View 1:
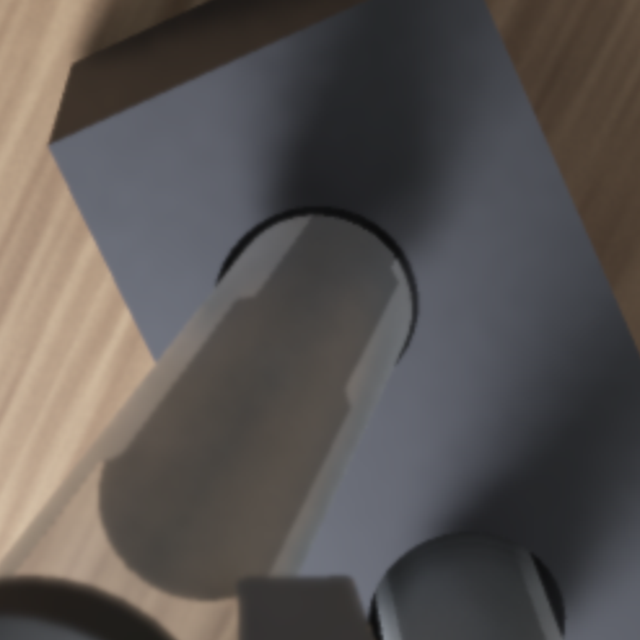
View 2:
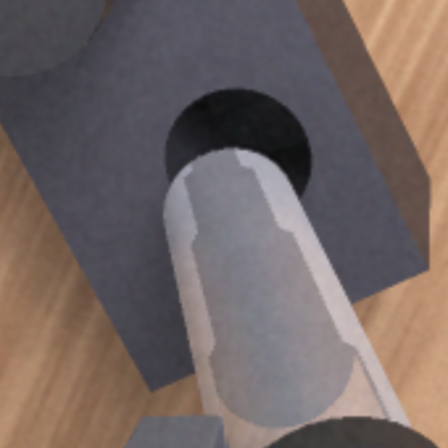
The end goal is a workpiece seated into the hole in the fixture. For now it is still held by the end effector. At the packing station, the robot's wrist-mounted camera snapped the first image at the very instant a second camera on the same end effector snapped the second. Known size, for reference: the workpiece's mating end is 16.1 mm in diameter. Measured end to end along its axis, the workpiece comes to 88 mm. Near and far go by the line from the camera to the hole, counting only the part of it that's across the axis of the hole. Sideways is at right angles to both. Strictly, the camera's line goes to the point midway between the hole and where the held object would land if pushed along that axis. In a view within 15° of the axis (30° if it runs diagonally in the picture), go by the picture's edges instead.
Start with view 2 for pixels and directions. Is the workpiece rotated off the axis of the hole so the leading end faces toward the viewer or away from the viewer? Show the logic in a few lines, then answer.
Leading end at (229, 210)
50 mm back along its center line: (284, 367)
If it were straight, that would be at (160, 376)
The difference has a component of 49.2 px toward the viewer
At about 9.97 px/mm, that's 49.2 / 9.97 = 4.9 mm
Its rear end leans asin(4.9 / 50) = 6° that way, so its leading end points away from the viewer
=> Away
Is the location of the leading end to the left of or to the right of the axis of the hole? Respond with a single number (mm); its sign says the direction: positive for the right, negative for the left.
+1.5
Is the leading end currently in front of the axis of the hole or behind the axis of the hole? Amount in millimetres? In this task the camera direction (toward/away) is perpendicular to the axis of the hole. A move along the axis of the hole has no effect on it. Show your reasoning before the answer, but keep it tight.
View 2: leading end at (229, 210), hole at (238, 159)
View 1: leading end at (321, 301), hole at (315, 305)
Let g be the gap along the axis, d the offset away from view 2's camera, and s the offset to the right in view 2
s ≈ 1.5 mm
In view 2 it looks 6.1 mm out along the axis: 0.3 g + 0.95 d - 0.01 s = 6.1
In view 1 it looks -0.2 mm out along the axis: 0.29 g - 0.78 d - 0.55 s = -0.2
Solving: g = 10.5 mm, d = 3.1 mm
=> 3.1 mm behind
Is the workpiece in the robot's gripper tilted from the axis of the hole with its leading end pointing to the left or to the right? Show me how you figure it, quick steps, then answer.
Leading end at (229, 210)
50 mm back along its center line: (284, 367)
If it were straight, that would be at (160, 376)
The difference has a component of 110.5 px to the right
At about 10.8 px/mm, that's 110.5 / 10.8 = 10.2 mm
Its rear end leans asin(10.2 / 50) = 12° that way, so its leading end points to the left
=> Left
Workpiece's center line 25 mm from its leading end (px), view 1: (265, 393)
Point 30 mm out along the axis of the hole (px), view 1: (336, 413)
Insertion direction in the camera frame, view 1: [-0.01, -0.24, 0.97]
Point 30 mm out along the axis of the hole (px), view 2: (205, 234)
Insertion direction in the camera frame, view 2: [-0.01, -0.27, 0.96]
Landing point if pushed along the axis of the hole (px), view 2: (240, 185)
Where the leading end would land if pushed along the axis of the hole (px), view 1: (315, 269)
